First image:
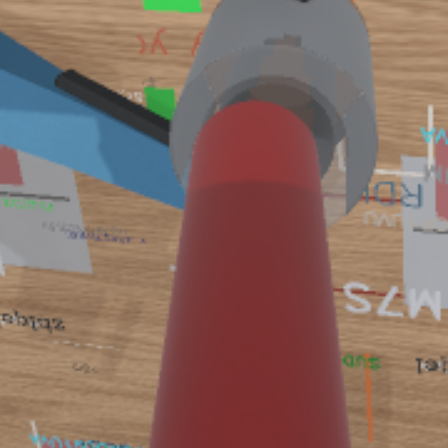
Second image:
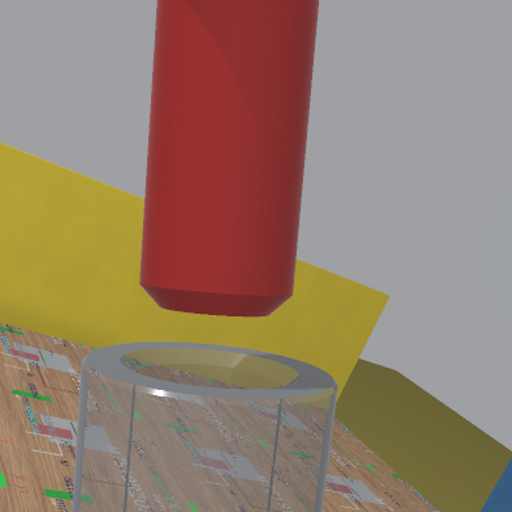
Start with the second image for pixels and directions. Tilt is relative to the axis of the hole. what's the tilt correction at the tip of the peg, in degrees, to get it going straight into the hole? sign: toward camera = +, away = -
-3°
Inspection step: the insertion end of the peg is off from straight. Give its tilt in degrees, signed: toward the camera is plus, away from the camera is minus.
3°
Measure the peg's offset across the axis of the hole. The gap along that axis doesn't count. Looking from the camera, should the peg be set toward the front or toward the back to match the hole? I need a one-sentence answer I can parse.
It should be set toward the back.
